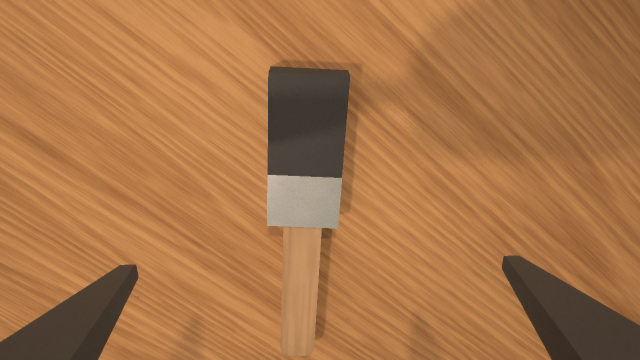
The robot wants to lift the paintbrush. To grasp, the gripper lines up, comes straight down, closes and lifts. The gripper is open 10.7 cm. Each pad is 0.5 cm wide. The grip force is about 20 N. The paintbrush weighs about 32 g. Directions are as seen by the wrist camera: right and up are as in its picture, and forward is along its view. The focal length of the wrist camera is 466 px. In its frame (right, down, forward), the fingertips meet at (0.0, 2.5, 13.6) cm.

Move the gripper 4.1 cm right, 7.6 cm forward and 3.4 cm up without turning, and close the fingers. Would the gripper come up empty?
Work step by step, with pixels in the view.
Open fingertips: (293, 163) and (527, 157)
Their height above the table: 0.4 cm
Way in: a finger hits the paintbrush at (283, 175).
Answer: Yes.

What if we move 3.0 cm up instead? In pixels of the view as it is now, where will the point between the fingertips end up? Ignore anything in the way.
(321, 164)

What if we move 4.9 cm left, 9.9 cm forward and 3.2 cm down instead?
(223, 293)

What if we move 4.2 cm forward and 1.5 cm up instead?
(320, 206)

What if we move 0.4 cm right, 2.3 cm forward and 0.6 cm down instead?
(331, 270)

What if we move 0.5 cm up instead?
(320, 247)

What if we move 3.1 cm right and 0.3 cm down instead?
(425, 277)

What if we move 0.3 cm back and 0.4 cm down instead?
(320, 282)

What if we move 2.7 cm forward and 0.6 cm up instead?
(320, 235)
